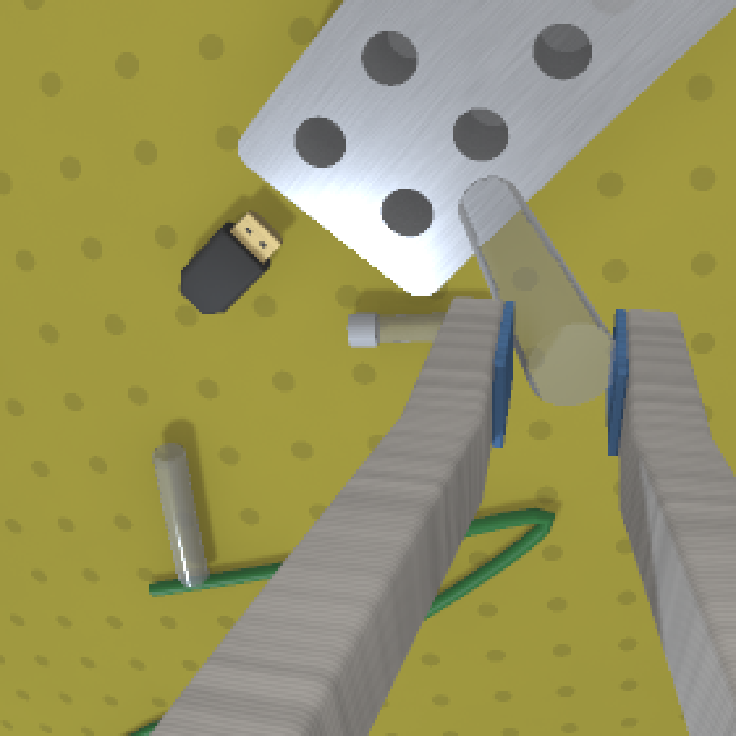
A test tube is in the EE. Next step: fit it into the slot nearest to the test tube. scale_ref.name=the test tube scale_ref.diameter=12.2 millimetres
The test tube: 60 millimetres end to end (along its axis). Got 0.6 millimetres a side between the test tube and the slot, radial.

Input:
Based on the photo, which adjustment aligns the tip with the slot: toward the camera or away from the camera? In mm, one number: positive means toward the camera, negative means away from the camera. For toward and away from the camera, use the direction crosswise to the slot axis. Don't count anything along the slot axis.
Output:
-4
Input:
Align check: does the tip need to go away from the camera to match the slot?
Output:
Yes
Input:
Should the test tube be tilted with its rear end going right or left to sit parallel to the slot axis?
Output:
Left
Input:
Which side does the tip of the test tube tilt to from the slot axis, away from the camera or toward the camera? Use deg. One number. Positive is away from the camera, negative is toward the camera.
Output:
+9.0
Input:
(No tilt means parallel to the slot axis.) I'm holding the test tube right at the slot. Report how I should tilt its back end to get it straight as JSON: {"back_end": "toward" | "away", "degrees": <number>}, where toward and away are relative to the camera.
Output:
{"back_end": "away", "degrees": 9.0}
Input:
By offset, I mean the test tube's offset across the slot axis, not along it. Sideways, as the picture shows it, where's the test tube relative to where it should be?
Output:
Too far right
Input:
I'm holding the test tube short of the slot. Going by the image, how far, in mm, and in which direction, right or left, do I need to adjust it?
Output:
6 mm, left
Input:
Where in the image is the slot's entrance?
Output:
(480,135)
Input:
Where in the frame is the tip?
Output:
(489,205)
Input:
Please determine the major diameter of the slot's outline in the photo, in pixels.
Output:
56
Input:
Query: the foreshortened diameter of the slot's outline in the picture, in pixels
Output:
52
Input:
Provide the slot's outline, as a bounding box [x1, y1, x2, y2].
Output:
[452, 108, 508, 160]
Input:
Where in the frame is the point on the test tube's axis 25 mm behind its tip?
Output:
(517,257)
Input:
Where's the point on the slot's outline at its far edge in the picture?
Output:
(472,159)
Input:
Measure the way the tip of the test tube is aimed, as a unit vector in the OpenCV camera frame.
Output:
[-0.23, -0.51, 0.83]
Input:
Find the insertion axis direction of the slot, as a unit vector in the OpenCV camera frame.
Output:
[0.06, -0.58, 0.81]
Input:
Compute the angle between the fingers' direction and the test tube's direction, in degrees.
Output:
17.0
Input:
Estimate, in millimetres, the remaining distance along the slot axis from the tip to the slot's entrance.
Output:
45 mm
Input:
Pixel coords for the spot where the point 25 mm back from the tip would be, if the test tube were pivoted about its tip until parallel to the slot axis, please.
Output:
(472,268)
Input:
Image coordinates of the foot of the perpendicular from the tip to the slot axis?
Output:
(451,213)
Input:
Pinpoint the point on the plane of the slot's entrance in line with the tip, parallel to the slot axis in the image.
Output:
(511,128)
